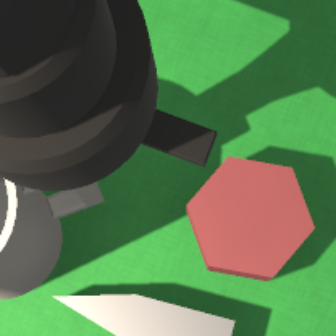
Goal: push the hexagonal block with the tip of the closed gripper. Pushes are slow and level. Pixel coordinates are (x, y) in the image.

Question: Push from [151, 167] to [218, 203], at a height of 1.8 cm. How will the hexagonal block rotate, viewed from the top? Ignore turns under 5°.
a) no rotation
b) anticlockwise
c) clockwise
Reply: a
